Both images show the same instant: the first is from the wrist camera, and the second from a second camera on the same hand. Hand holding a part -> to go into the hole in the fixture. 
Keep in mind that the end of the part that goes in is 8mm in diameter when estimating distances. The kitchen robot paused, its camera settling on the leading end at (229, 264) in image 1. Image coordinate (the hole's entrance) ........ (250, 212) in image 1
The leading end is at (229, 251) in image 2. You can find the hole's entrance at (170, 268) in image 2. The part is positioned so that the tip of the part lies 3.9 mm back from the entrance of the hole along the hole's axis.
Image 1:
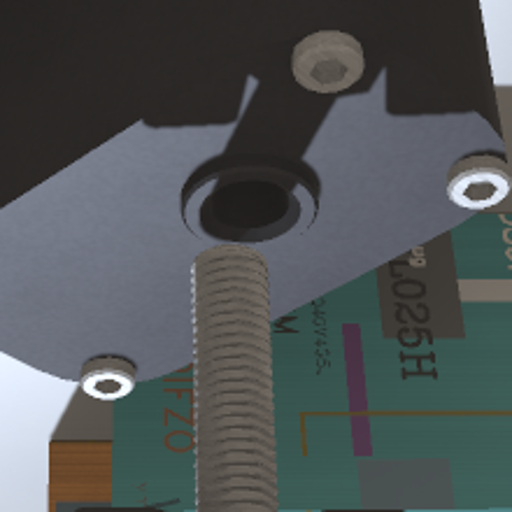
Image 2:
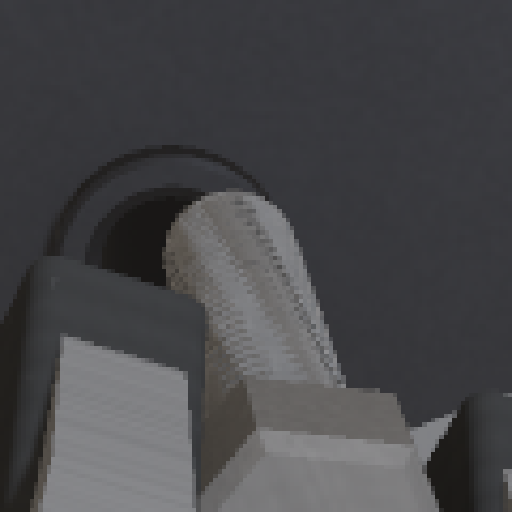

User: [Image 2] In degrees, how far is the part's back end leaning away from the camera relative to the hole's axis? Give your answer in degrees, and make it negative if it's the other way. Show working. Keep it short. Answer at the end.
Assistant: If it were straight, the part would be seen about 21° from end-on
It's seen about 20° from end-on
Its back end leans 21 - 20 = 1° toward the camera, so its leading end points away from the camera
Answer: -1

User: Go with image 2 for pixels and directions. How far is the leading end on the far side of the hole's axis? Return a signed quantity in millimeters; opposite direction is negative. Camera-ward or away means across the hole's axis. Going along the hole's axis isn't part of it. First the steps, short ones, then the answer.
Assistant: Image 2: leading end at (229, 251), hole at (170, 268)
Image 1: leading end at (229, 264), hole at (250, 212)
Let g be the gap along the axis, d the offset away from image 2's camera, and s the offset to the right in image 2
s ≈ 3.6 mm
In image 2 it looks -0.5 mm out along the axis: 0.36 g + 0.93 d - 0.02 s = -0.5
In image 1 it looks 5.1 mm out along the axis: 0.79 g - 0.55 d + 0.27 s = 5.1
Solving: g = 3.9 mm, d = -2.0 mm
Answer: -2.0

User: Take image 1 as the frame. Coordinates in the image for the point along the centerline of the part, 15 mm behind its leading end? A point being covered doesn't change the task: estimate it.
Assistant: (233, 392)

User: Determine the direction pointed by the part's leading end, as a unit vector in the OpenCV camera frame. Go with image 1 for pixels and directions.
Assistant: [-0.03, -0.85, 0.53]

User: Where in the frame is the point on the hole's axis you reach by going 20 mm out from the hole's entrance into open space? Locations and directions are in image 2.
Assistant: (187, 402)

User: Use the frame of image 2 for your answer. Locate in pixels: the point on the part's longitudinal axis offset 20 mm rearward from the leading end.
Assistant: (262, 376)

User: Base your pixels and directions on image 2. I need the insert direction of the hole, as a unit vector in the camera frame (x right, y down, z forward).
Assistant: [-0.08, -0.27, 0.96]

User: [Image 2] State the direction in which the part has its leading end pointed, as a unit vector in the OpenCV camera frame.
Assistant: [-0.11, -0.24, 0.96]

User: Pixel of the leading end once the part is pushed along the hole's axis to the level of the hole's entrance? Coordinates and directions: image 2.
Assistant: (225, 228)

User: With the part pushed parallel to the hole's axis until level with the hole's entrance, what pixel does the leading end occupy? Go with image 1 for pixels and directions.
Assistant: (228, 233)

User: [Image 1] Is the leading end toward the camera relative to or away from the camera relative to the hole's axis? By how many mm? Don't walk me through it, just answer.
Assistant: 3.4 mm away

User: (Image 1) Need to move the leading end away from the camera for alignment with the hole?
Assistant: no

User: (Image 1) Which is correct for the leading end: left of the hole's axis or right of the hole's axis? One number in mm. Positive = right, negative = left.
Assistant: -2.3

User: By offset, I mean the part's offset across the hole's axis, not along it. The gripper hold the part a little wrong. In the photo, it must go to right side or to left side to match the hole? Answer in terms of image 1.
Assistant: Right side
